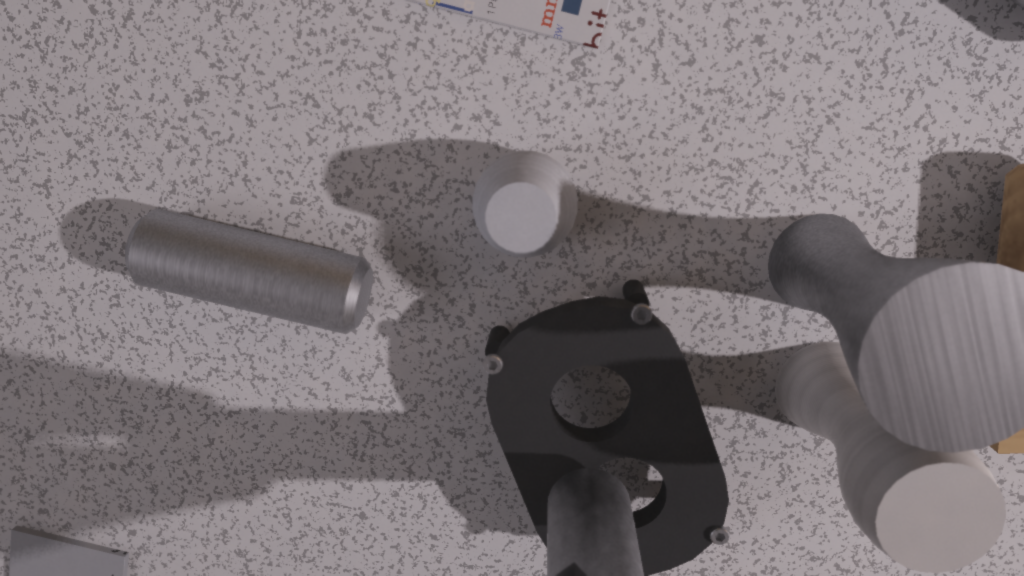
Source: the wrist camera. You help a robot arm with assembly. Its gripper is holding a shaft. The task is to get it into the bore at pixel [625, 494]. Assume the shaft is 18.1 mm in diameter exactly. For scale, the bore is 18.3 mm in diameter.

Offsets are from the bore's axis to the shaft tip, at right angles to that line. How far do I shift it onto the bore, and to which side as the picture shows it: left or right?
8 mm to the right
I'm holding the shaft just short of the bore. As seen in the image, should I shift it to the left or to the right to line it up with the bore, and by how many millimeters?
To the right, 8 mm
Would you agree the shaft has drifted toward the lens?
Yes
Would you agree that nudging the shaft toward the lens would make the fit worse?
Yes
